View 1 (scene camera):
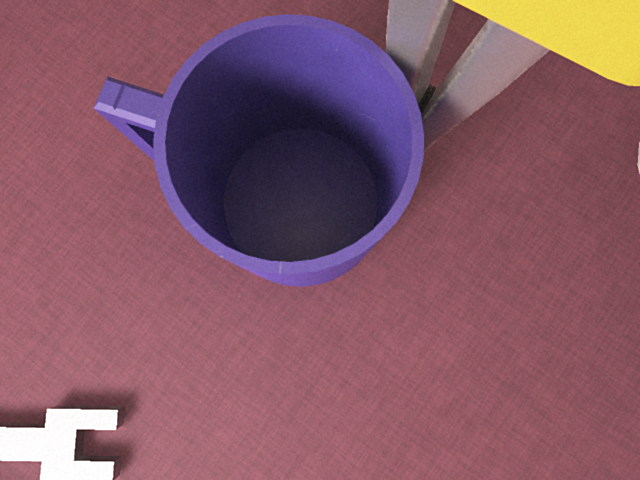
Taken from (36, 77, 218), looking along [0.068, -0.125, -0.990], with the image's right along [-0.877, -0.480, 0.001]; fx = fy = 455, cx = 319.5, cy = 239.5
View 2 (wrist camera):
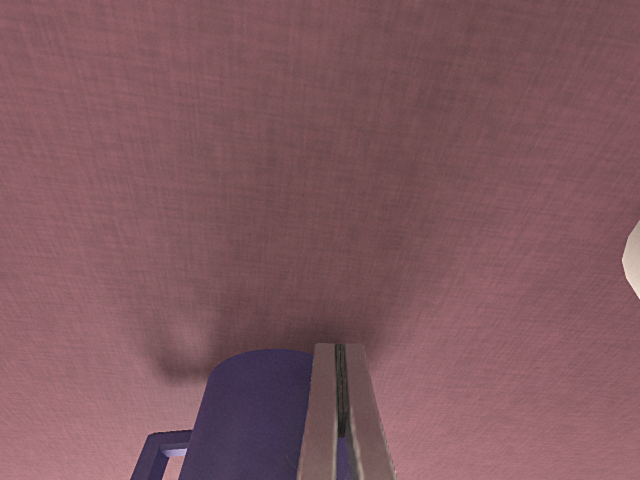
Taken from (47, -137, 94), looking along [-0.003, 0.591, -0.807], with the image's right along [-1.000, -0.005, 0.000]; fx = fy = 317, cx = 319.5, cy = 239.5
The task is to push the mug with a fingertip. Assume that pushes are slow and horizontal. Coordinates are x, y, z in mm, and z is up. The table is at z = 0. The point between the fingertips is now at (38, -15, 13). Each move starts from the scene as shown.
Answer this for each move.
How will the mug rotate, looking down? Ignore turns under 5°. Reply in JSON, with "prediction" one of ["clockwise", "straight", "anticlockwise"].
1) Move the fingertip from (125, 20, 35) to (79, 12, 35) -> {"prediction": "clockwise"}
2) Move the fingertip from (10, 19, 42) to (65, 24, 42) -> {"prediction": "anticlockwise"}
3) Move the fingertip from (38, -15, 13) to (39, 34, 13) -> {"prediction": "clockwise"}
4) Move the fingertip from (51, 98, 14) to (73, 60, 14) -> {"prediction": "clockwise"}
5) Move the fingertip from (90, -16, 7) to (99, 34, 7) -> {"prediction": "anticlockwise"}
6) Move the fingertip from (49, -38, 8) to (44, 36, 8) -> {"prediction": "clockwise"}
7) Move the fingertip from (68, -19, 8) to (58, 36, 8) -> {"prediction": "clockwise"}
